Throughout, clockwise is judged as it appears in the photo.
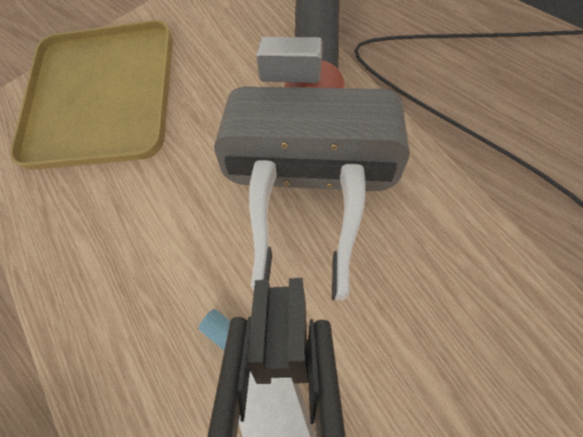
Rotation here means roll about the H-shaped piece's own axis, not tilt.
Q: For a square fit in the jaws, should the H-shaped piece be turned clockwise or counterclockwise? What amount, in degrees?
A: clockwise, 8 degrees

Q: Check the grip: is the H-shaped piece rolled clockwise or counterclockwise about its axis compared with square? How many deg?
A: counterclockwise, 8 degrees
